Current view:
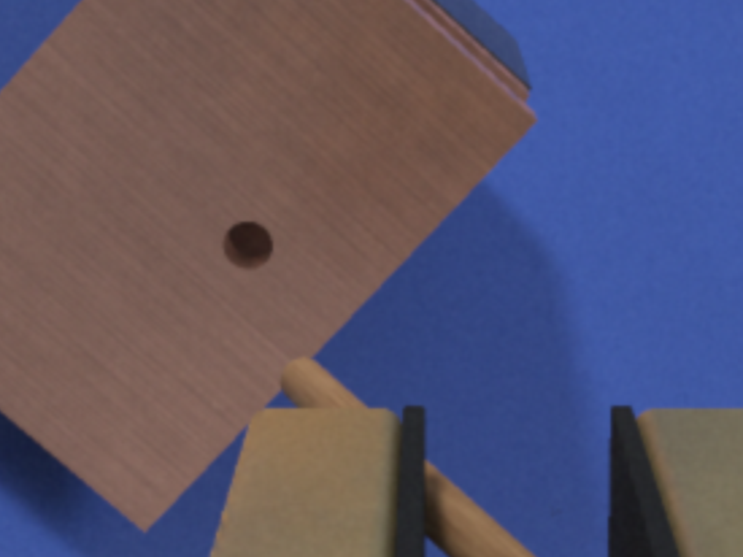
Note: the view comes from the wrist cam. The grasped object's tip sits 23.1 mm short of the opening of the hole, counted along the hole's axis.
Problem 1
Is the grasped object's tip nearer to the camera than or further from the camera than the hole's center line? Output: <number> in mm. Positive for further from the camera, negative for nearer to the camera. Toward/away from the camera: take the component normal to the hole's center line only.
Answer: 3
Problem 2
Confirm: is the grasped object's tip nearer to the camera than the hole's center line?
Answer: no
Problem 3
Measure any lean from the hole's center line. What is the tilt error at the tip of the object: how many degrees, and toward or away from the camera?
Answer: 10° away from the camera
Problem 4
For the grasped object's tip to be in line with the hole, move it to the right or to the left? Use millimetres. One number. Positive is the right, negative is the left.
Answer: -9
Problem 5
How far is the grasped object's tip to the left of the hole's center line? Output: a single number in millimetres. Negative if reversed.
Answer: -9
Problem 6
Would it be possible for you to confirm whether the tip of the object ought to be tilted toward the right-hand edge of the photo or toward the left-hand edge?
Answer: It ought to be tilted toward the right-hand edge.
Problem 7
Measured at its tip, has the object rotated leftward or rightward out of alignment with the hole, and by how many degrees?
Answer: Leftward, 24°
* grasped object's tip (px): [301, 379]
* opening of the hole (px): [248, 245]
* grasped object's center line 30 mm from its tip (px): [436, 506]
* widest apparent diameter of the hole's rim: 50 px
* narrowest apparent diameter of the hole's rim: 48 px
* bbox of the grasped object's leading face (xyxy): [280, 357, 322, 400]
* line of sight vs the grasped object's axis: 28 degrees
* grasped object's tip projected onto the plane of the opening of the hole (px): [319, 298]
